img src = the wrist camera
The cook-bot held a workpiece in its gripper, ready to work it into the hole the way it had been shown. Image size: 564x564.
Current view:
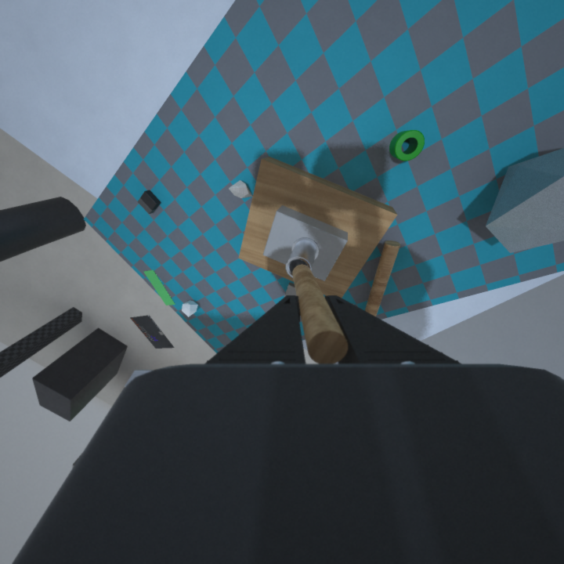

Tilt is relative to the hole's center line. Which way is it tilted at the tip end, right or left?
left
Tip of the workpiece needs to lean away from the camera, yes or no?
No
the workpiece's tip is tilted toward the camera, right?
no
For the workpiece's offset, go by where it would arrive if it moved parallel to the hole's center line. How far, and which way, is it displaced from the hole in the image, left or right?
3.8 mm right
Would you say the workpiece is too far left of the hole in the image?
No
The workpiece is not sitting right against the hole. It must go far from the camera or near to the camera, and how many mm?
Far from the camera, by 2.4 mm.
